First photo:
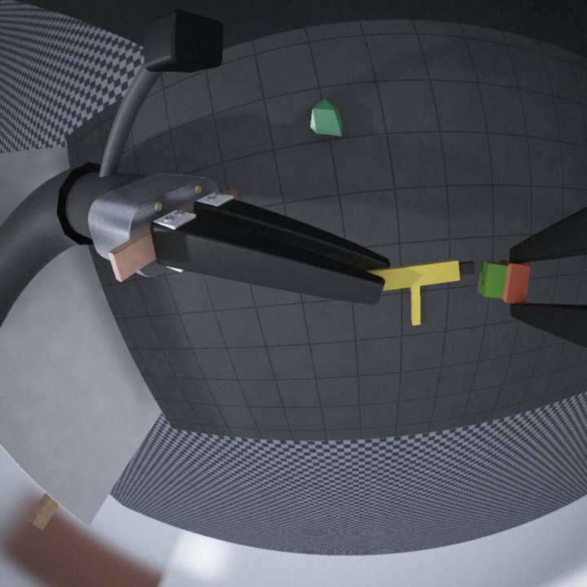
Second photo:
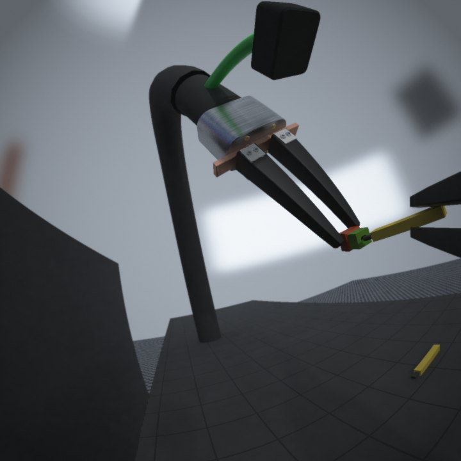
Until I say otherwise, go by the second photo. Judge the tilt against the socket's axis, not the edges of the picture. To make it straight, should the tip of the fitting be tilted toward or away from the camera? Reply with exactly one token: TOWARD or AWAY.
AWAY
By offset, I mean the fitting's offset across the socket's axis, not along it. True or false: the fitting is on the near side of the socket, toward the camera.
True
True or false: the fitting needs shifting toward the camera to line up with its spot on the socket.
False
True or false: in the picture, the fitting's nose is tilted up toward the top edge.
False
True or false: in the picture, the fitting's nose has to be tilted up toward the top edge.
True
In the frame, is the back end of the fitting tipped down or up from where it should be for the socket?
up
